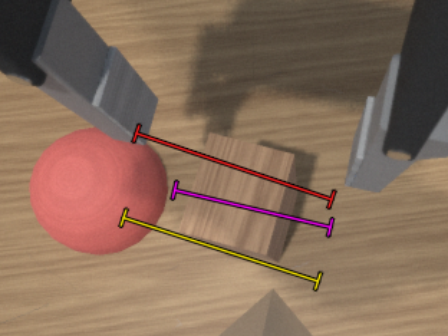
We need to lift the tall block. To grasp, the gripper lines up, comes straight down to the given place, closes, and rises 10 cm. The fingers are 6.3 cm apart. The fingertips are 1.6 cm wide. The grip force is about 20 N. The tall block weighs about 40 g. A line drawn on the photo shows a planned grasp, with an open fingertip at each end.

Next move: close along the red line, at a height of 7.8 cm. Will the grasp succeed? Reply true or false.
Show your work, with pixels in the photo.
Open fingertips: [136, 133] and [331, 199]
Way in: clear.
Between the pads: nothing. They close 1.0 cm short of it.
Answer: false
